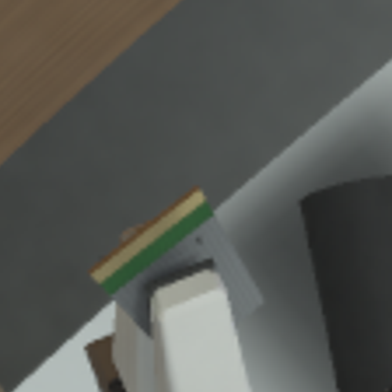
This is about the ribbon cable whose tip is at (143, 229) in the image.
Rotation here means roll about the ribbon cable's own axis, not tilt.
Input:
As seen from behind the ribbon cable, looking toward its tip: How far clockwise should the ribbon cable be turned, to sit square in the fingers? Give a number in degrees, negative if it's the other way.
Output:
-12.8

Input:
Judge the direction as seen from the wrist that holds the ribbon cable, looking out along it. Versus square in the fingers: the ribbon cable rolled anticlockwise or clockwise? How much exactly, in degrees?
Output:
clockwise, 12.8 degrees
